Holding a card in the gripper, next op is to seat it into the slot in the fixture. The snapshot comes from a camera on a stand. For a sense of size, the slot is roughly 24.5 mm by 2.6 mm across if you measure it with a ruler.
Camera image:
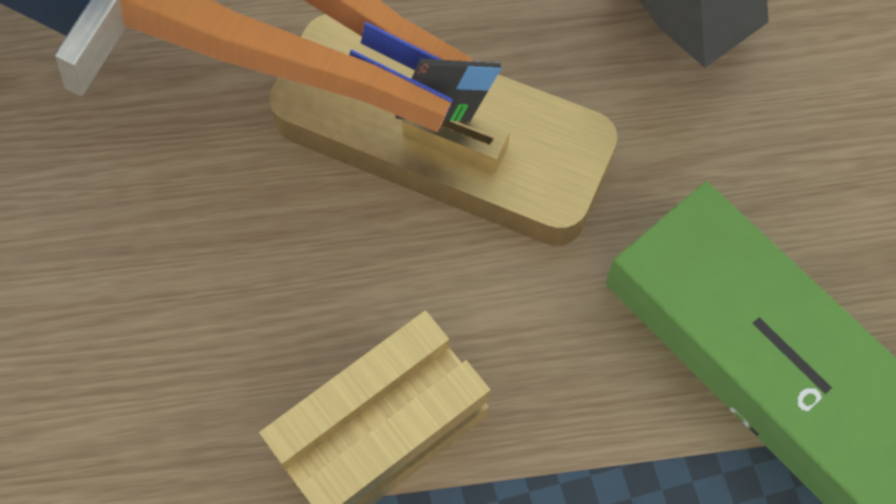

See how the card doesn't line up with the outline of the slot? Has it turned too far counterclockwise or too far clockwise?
counterclockwise
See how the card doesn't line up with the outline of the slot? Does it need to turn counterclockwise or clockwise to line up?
clockwise
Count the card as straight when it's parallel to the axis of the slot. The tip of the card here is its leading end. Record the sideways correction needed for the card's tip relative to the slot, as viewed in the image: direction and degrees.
Right, 16°
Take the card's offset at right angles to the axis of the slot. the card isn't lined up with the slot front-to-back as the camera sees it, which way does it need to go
forward, toward the camera
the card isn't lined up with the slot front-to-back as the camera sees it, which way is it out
back, away from the camera
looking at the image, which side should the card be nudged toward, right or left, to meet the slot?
right
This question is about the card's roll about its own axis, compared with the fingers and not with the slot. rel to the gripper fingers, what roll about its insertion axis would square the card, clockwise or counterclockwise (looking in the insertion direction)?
clockwise
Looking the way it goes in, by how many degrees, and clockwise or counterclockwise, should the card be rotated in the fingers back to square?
It should be rotated 29° clockwise back to square.
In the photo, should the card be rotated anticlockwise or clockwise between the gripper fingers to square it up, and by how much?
It should be rotated 29° clockwise between the fingers.
